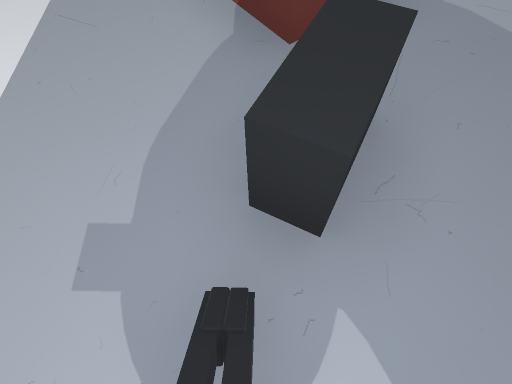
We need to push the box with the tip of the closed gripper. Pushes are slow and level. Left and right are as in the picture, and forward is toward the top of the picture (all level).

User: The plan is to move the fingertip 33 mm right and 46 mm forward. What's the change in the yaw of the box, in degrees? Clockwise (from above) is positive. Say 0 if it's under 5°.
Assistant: -12
